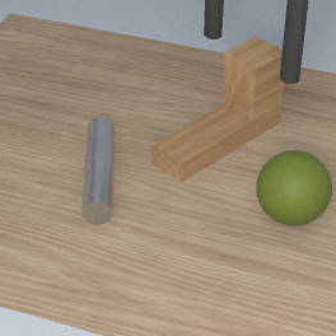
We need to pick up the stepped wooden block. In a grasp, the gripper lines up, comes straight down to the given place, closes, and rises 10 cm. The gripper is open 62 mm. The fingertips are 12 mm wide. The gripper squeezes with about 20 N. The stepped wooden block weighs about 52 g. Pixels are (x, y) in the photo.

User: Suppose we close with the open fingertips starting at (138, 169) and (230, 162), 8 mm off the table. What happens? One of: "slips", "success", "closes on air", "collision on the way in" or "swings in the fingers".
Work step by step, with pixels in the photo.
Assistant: Way in: clear.
The fingers overlap it by 8 mm from their tips.
They meet a corner or a slope.
That's too steep for friction to hold.
Answer: slips
